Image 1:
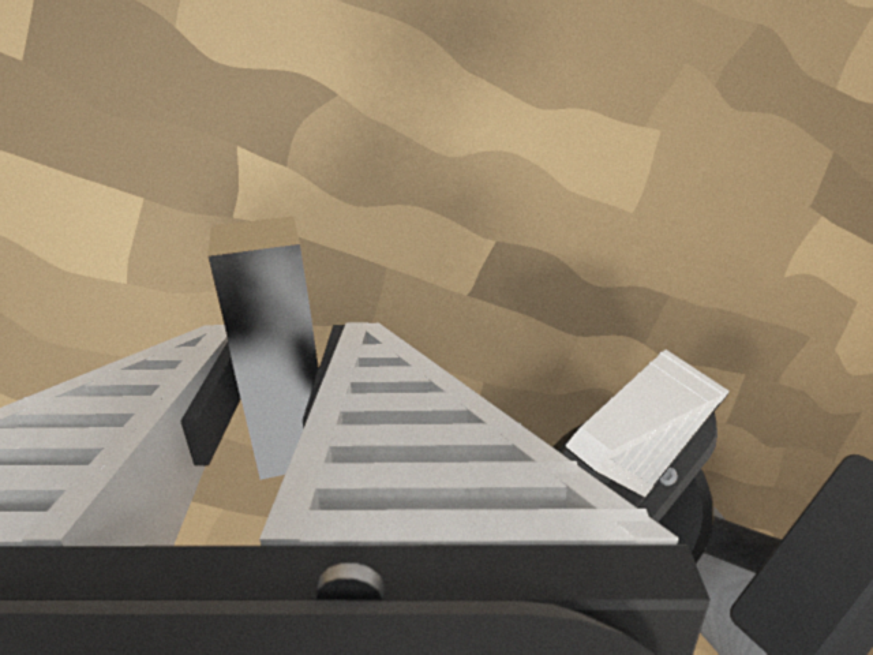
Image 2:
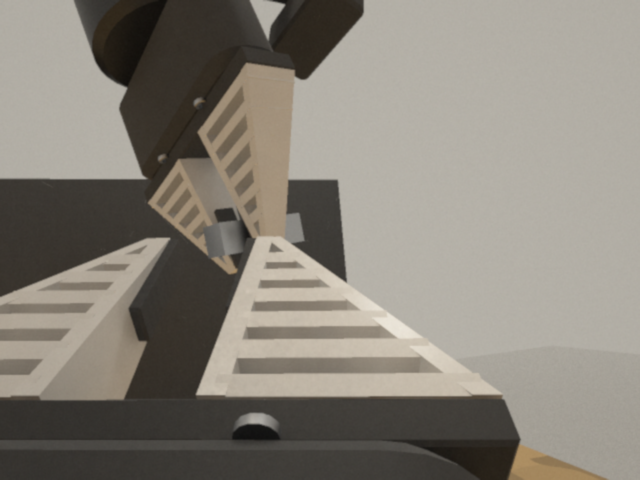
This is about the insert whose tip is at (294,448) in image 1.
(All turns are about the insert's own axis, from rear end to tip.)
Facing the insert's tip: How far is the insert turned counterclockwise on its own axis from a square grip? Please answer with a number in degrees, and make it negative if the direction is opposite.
-17
